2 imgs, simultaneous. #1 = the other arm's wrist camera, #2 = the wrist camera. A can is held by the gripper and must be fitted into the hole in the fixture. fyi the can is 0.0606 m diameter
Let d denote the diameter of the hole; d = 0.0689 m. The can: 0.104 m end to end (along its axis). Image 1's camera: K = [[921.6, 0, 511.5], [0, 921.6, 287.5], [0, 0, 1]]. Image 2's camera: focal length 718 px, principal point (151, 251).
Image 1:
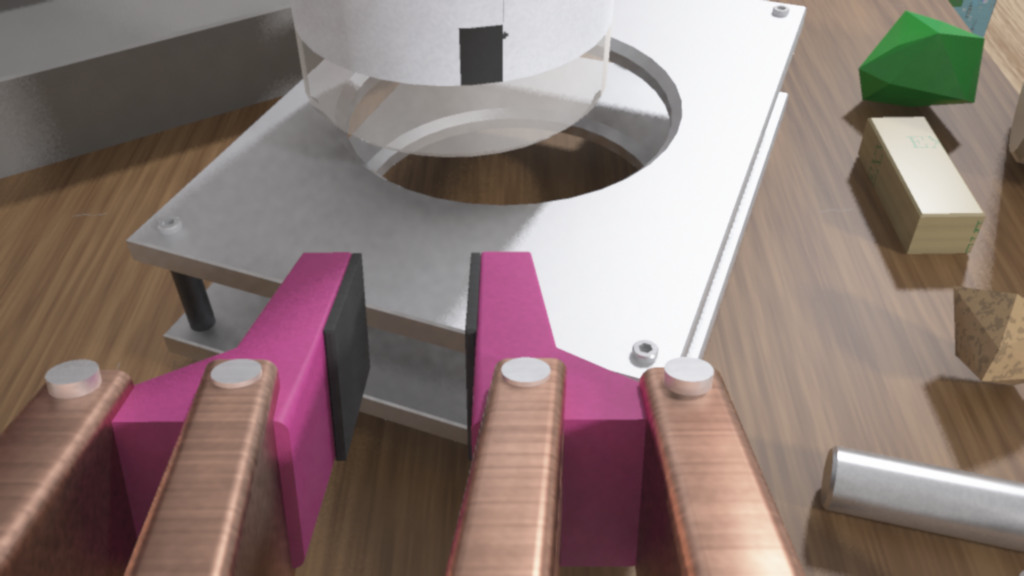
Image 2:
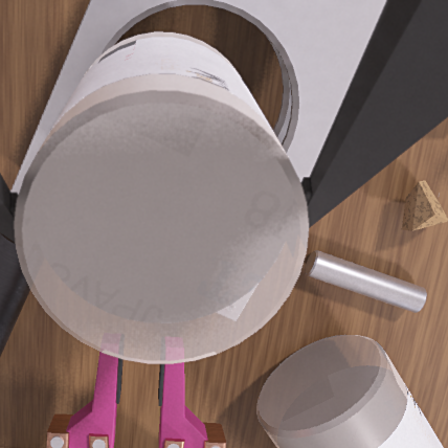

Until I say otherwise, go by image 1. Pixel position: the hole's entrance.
(508, 100)
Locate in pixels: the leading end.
(456, 77)
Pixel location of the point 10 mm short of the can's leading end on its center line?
(455, 32)
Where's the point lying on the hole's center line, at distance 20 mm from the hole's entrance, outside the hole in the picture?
(506, 11)
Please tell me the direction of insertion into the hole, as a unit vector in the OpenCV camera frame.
[0.02, 0.74, 0.68]
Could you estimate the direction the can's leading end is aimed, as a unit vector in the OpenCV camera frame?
[-0.01, 0.74, 0.67]
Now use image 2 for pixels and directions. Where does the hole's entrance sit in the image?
(192, 110)
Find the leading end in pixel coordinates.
(161, 124)
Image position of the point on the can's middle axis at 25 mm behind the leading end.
(161, 143)
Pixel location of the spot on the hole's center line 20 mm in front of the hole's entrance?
(193, 123)
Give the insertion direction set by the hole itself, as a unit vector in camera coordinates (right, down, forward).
[0.04, -0.39, 0.92]
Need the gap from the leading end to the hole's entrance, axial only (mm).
7.8
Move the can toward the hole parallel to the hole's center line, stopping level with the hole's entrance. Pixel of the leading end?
(162, 119)
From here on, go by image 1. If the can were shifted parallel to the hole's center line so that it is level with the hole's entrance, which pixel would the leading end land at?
(458, 111)
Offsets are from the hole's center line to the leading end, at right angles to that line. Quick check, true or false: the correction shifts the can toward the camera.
False
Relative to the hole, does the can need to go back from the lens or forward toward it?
Back from the lens, 3.6 mm.
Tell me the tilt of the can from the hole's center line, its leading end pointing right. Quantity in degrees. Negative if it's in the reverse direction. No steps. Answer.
-1.4
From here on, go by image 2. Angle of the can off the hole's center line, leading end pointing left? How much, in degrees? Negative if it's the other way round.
1.4
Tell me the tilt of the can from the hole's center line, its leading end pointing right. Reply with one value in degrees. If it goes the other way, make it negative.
-1.4
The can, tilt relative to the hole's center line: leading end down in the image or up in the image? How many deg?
0.1° down
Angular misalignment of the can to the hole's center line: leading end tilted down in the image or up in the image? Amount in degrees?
0.1° down
